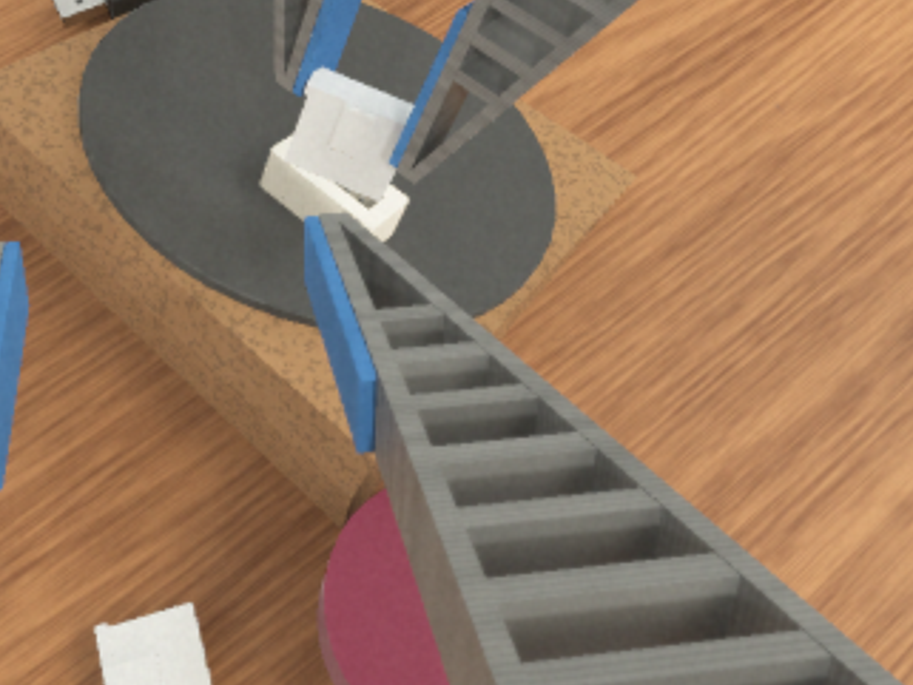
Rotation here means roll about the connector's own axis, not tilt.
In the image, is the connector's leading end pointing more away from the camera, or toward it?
Away
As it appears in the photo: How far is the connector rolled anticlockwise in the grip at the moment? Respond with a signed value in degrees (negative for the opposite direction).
21
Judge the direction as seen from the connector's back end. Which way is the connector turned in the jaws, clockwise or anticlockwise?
Anticlockwise
